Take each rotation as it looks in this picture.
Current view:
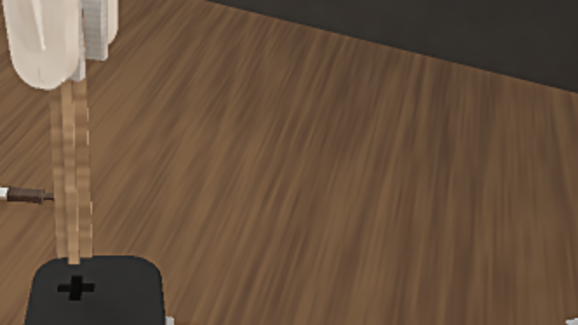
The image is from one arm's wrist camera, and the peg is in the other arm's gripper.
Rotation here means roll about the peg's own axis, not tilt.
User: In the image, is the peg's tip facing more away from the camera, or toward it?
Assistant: away
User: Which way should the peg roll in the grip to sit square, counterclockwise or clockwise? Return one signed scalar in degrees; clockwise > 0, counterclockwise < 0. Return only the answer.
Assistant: 26
